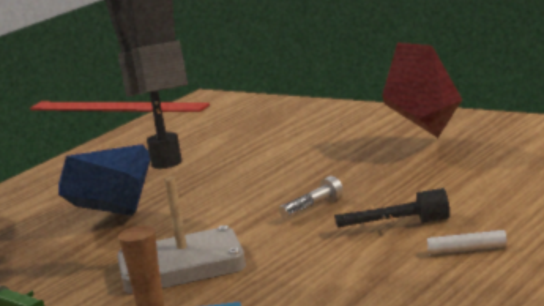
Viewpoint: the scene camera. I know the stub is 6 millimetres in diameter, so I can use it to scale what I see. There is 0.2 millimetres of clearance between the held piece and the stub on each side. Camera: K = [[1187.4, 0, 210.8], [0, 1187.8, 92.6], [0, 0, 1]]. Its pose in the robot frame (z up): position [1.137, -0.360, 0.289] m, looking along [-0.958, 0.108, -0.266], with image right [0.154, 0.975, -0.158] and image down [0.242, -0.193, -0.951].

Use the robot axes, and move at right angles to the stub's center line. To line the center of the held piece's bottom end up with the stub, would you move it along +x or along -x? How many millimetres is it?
Hard to tell from this view: probably between 8.0 mm -x and 4.0 mm +x. A closer look or another angle would help.
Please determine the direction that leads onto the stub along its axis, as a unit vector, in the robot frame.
[0.00, 0.00, -1.00]
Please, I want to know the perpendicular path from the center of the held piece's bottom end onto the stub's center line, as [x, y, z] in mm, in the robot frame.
[0.0, 0.1, 0.0]
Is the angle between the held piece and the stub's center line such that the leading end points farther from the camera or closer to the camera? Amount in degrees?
0°
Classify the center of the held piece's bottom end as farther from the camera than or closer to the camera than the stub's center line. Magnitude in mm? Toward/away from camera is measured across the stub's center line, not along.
Unclear from this view: probably between 4.0 mm closer and 8.0 mm farther. A closer look or another angle would help.
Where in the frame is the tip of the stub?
[169, 178]
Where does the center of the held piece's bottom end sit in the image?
[166, 163]
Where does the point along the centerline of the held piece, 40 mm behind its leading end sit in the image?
[154, 95]
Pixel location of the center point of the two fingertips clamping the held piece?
[156, 90]
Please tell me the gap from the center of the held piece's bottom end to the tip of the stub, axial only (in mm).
9.0 mm
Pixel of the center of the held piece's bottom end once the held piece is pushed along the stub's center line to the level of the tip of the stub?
[169, 178]
